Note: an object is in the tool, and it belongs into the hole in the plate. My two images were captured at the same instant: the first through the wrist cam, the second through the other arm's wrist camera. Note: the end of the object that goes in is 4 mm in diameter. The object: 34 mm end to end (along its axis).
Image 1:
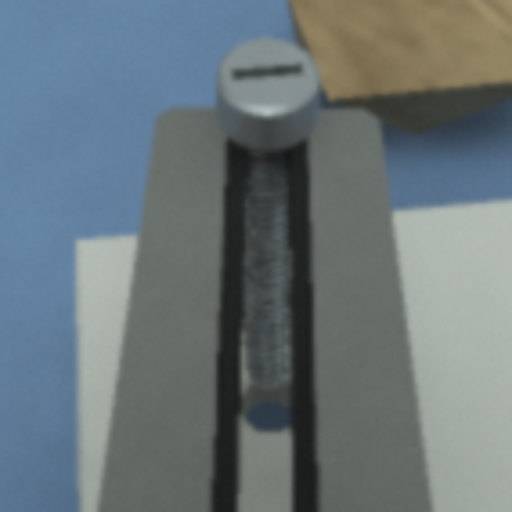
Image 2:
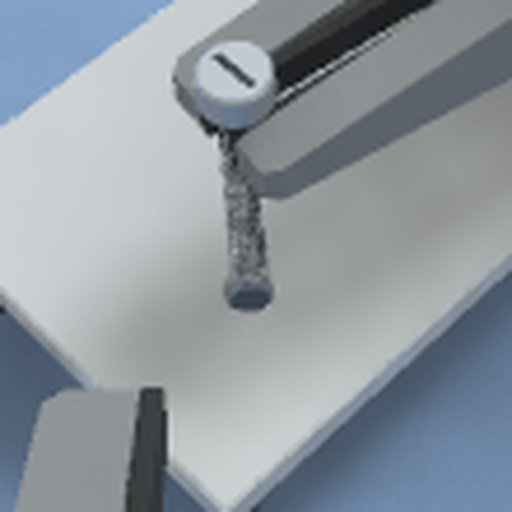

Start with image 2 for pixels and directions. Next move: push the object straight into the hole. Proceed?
Yes. It's lined up and straight, so guide it straight in.
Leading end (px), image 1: (267, 367)
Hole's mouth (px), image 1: (270, 401)
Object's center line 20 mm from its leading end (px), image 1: (267, 203)
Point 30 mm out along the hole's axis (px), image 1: (272, 154)
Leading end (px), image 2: (249, 268)
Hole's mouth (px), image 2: (250, 289)
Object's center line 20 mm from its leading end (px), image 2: (240, 157)
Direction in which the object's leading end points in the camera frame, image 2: [0.02, 0.70, 0.71]
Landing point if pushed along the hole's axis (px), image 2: (250, 291)
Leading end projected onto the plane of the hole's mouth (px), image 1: (267, 400)
